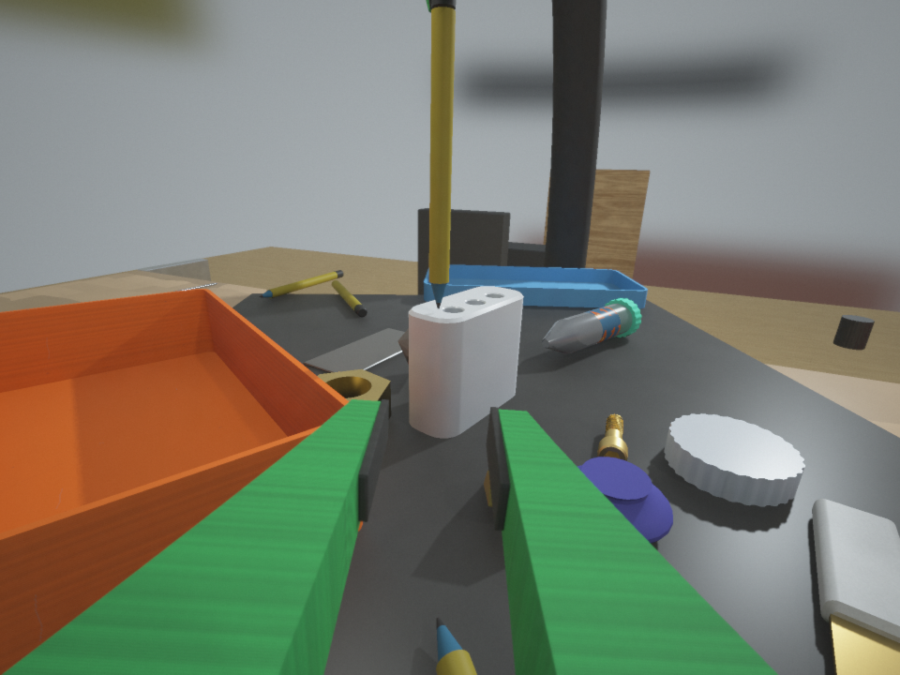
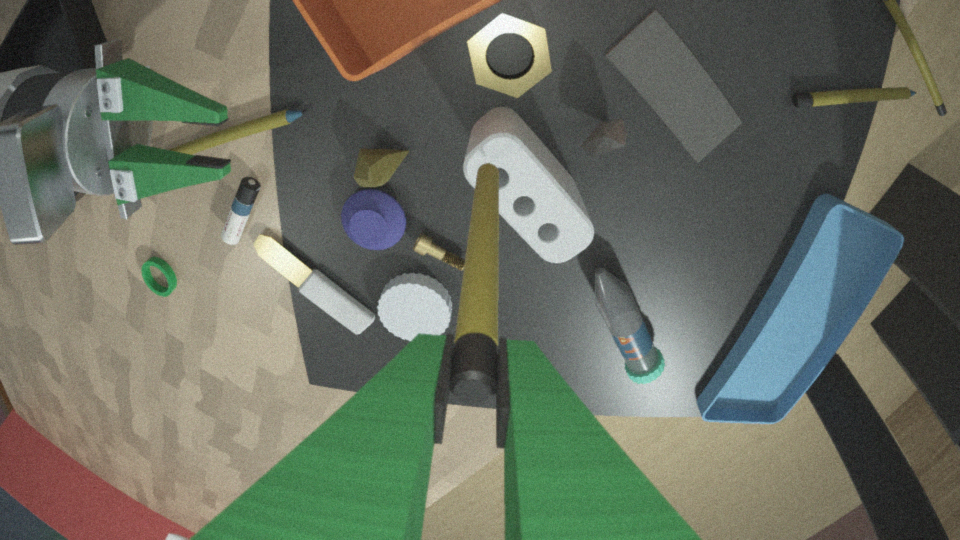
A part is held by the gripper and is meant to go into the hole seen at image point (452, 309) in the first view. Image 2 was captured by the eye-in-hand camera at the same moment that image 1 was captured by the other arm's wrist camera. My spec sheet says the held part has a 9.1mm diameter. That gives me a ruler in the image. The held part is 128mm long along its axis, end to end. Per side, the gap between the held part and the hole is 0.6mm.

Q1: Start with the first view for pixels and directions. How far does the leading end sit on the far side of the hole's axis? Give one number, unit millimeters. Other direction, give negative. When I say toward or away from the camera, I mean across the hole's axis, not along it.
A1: -5.3

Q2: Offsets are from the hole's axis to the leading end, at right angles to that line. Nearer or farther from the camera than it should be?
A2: nearer

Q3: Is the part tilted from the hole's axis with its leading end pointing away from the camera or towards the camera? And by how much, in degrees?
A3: 0 degrees

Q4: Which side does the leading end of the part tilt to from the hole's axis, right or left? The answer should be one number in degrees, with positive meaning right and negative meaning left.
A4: 0

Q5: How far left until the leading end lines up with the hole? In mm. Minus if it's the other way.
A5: -6.8

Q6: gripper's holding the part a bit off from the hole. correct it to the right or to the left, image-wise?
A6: to the right

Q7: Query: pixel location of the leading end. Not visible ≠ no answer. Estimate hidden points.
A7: (438, 308)

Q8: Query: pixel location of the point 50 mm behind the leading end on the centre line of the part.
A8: (440, 194)

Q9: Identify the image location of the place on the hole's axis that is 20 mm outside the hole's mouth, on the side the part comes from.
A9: (454, 267)

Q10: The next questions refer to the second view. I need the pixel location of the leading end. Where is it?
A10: (488, 163)

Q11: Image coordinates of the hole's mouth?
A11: (497, 178)

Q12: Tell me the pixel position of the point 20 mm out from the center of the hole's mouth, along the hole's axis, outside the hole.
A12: (497, 195)

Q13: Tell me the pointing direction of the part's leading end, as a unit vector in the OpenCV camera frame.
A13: [0.03, -0.54, 0.84]

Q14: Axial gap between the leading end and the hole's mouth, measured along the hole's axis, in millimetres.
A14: 1.8 mm

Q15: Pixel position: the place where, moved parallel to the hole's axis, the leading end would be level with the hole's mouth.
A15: (488, 162)

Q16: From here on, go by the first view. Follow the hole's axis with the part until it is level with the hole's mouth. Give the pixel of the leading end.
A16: (438, 312)

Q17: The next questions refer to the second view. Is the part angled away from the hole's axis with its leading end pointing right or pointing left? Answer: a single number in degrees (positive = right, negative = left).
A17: 0
